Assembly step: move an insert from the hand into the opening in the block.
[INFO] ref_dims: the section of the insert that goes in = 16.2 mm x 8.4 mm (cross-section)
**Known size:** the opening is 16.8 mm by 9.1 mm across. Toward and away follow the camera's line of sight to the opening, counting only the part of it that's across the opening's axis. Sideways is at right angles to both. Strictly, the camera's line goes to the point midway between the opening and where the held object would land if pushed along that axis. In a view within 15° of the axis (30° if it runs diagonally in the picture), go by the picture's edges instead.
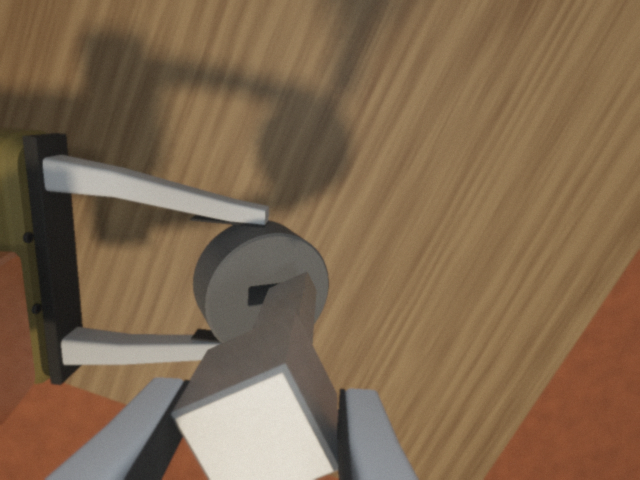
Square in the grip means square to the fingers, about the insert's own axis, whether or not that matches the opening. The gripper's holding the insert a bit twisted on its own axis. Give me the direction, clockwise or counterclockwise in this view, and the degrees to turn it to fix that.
Clockwise, 28°
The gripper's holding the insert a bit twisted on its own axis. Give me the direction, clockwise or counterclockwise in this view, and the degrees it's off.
Counterclockwise, 28°
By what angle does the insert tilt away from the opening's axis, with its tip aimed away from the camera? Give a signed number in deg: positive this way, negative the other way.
24
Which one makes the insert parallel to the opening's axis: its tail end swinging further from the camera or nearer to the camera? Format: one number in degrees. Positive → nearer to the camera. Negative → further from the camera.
-24
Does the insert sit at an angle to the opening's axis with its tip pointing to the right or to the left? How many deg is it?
17° right
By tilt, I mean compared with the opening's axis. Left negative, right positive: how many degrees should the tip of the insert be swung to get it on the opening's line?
-17°
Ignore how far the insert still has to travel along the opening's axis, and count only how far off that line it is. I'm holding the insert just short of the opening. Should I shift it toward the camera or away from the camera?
I should shift it away from the camera.
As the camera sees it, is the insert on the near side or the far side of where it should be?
the near side
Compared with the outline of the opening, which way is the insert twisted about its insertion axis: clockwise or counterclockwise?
It's twisted counterclockwise.
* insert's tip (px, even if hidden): (292,289)
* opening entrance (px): (267,294)
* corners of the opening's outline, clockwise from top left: (248,286), (285,282), (284,301), (248,306)
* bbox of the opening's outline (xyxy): [248, 282, 285, 306]
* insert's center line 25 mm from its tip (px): (286,313)
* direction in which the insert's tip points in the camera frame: [0.01, -0.20, 0.98]
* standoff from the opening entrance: 27.8 mm
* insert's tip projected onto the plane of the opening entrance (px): (265,263)
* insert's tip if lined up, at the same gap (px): (293,323)
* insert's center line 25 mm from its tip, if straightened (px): (324,319)
